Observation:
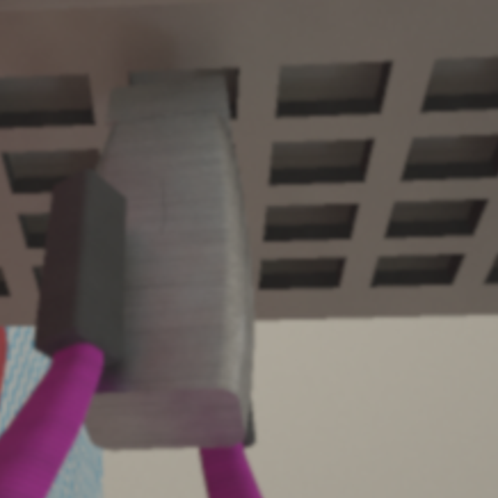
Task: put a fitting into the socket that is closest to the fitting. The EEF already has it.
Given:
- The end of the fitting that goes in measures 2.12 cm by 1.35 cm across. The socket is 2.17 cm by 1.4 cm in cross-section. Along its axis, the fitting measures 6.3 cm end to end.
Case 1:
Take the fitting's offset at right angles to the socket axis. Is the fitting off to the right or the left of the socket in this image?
The left

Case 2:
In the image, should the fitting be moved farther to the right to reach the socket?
Yes

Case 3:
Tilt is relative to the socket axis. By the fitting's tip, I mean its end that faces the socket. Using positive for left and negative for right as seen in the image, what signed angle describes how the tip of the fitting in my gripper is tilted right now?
-3°

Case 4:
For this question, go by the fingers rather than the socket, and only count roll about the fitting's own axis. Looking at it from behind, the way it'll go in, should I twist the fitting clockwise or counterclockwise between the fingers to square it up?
counterclockwise

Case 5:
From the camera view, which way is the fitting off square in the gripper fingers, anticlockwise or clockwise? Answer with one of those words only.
clockwise

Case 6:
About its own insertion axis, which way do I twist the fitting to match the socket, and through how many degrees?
Clockwise, through 7 degrees.

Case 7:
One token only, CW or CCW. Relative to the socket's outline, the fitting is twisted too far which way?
CCW

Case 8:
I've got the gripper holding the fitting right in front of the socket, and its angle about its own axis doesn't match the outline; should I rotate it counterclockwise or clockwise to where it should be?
Rotate it 7° clockwise.

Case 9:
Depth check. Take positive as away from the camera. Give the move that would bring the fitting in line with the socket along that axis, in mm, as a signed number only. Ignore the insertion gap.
+4.0

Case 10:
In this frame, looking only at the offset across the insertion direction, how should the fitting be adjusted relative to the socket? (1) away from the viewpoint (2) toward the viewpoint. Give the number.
1

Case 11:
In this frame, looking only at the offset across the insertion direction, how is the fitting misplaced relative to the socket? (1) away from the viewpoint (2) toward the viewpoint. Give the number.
2

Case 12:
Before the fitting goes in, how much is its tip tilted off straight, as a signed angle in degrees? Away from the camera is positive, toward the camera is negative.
+7°

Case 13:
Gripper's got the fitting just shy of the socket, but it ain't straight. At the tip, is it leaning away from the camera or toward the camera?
Away
